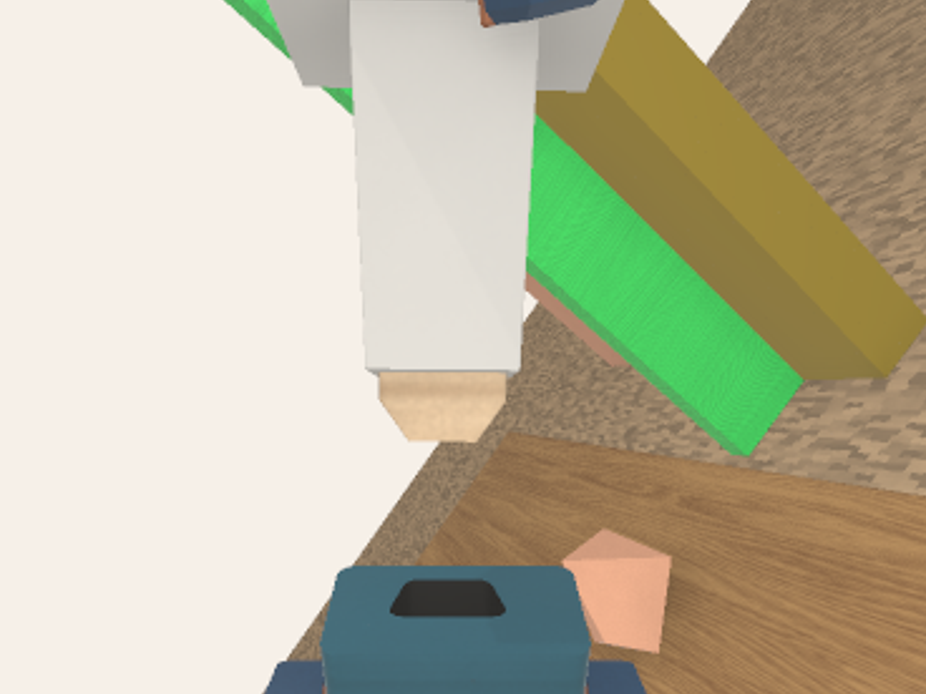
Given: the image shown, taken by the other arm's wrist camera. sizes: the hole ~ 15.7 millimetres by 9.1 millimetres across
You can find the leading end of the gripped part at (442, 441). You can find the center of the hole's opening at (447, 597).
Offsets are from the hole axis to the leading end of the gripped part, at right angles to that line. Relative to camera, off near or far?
Near
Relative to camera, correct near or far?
Far
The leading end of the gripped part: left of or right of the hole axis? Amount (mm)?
left, 0.5 mm
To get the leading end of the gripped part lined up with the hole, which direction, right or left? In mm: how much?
right, 0.5 mm
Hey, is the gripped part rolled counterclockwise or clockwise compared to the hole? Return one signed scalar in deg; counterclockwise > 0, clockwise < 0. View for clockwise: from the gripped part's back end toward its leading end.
1
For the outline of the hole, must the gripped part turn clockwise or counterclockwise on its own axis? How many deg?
clockwise, 1 degree
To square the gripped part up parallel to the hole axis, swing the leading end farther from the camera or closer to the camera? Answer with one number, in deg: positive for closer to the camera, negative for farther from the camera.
-21
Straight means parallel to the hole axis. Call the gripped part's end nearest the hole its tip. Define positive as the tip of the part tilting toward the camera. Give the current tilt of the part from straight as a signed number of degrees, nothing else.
21
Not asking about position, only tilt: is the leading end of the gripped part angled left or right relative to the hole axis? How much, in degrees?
left, 1 degree
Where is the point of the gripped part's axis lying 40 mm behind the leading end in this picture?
(444, 49)
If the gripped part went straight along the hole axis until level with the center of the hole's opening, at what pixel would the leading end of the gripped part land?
(444, 616)
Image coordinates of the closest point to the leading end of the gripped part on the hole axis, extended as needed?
(446, 426)
